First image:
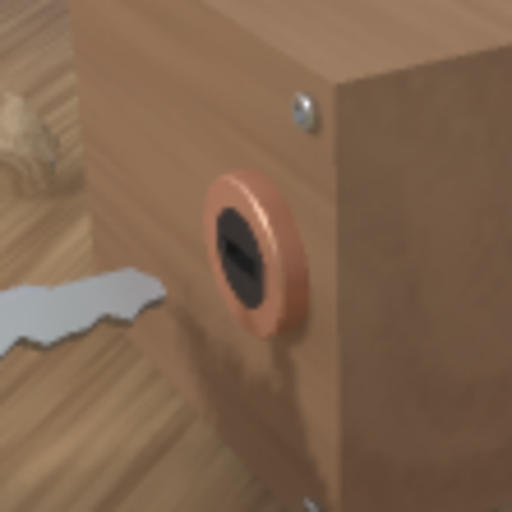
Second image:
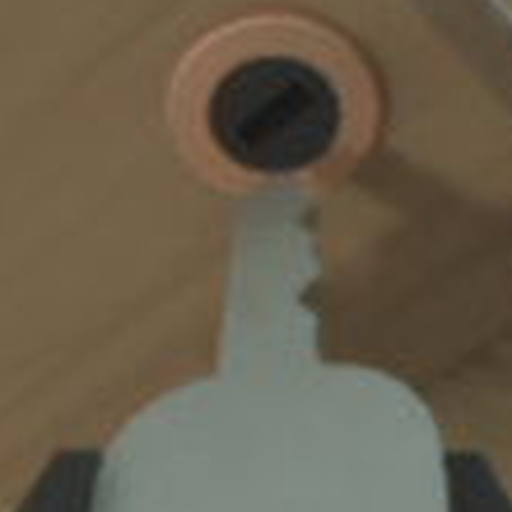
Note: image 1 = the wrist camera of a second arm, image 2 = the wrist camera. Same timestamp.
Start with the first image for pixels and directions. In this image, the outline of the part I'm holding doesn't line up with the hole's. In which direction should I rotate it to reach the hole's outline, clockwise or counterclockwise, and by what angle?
Counterclockwise, 31.5°.

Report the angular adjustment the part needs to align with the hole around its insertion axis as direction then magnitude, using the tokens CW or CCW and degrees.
CCW 31.5

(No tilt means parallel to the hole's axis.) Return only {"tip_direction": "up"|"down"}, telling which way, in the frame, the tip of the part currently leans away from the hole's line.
{"tip_direction": "down"}

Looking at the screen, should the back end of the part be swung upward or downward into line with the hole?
downward

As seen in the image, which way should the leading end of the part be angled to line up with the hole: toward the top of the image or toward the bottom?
top

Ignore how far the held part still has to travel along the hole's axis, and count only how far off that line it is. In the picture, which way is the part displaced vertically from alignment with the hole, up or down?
Down

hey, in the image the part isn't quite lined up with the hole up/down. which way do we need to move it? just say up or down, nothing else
up

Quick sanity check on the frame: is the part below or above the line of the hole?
Below
